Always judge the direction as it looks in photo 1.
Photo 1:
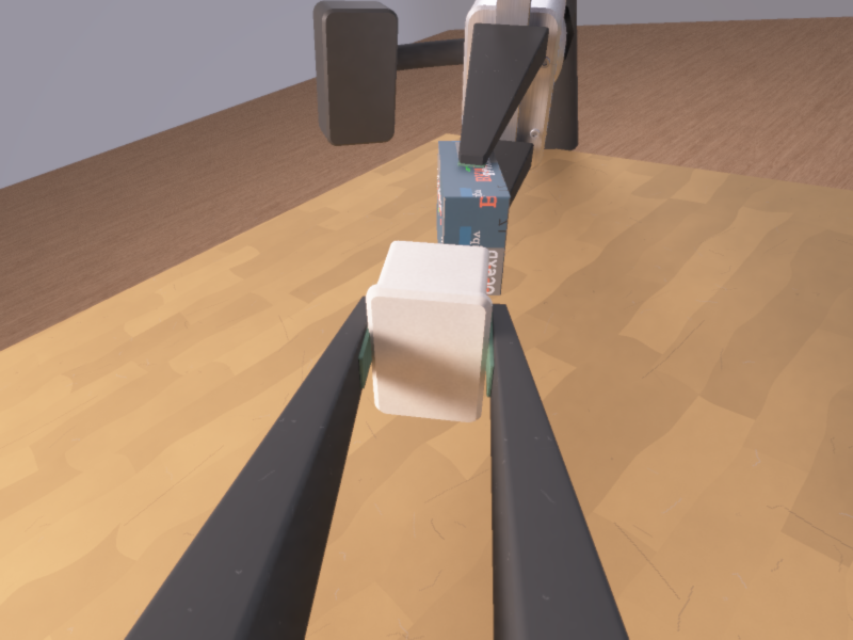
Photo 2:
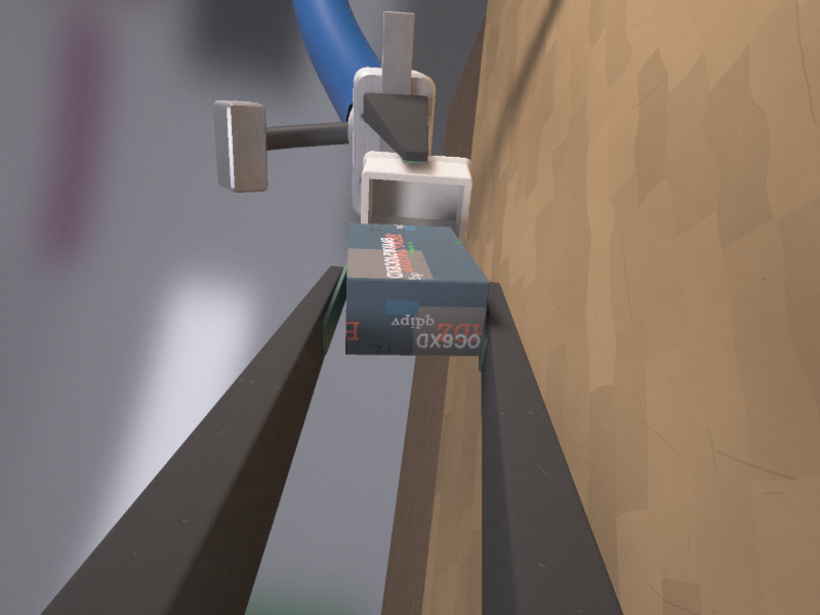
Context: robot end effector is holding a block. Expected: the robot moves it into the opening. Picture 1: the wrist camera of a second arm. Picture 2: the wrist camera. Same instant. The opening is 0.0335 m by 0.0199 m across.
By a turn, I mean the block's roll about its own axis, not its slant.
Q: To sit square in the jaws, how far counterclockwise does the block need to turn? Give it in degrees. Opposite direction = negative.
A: 1
